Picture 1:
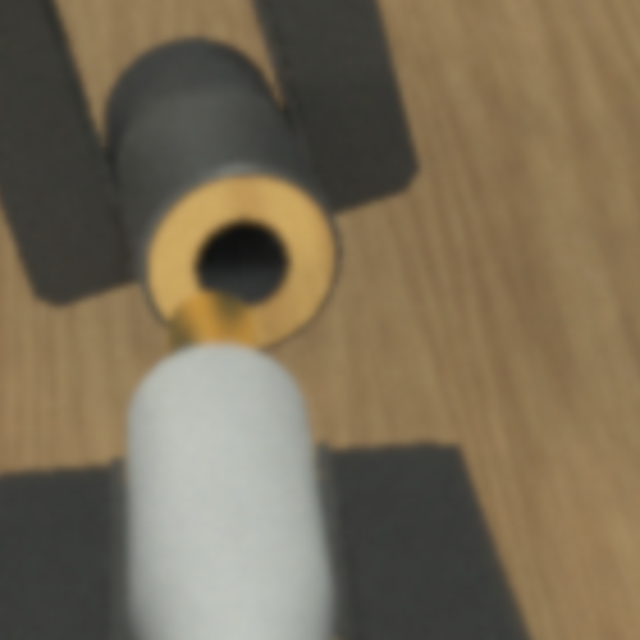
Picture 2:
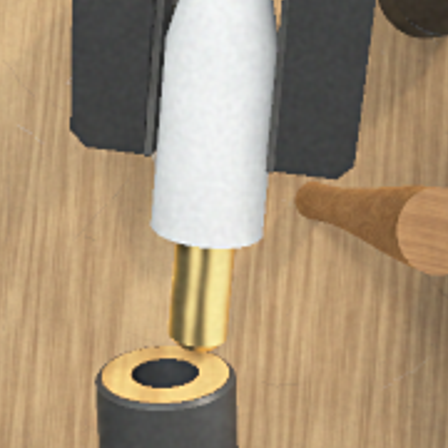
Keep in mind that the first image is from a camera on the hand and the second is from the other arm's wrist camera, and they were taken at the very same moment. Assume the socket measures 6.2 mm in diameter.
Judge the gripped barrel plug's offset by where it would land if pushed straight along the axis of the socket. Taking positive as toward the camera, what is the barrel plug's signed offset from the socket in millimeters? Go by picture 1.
-2.3 mm
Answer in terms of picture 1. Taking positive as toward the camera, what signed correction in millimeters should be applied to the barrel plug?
+2.3 mm
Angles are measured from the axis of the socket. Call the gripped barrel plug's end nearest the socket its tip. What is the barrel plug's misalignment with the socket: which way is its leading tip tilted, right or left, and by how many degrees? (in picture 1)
Right, 7 degrees
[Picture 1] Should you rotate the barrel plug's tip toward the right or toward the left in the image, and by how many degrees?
Toward the left, 7°
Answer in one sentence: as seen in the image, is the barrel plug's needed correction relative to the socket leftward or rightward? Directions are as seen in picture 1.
Its needed correction is rightward.
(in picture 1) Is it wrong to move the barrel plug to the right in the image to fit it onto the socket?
No
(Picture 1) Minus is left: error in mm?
-3.1 mm
